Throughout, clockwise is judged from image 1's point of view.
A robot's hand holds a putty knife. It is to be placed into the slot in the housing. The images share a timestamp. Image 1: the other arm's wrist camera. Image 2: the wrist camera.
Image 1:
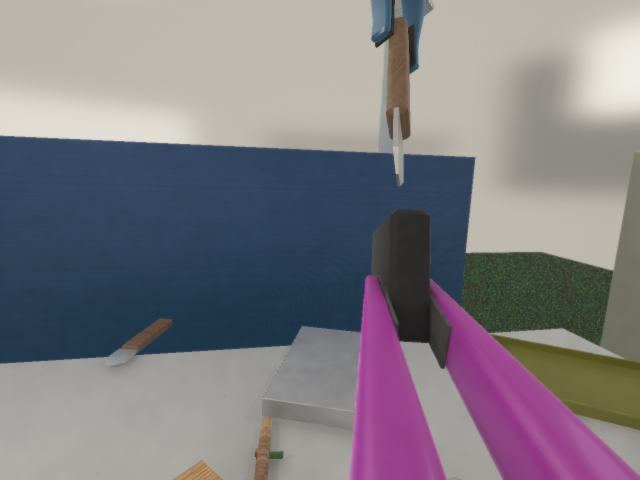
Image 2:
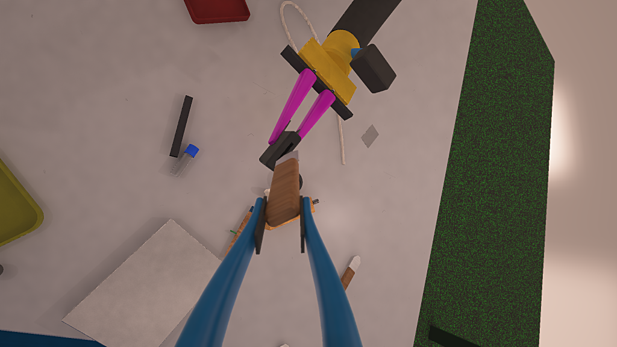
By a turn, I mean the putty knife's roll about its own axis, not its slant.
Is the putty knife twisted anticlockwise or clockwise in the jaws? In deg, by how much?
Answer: Clockwise, 28°
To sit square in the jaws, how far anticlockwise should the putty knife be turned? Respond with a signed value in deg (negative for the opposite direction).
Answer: 28
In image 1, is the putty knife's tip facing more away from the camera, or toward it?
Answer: Toward
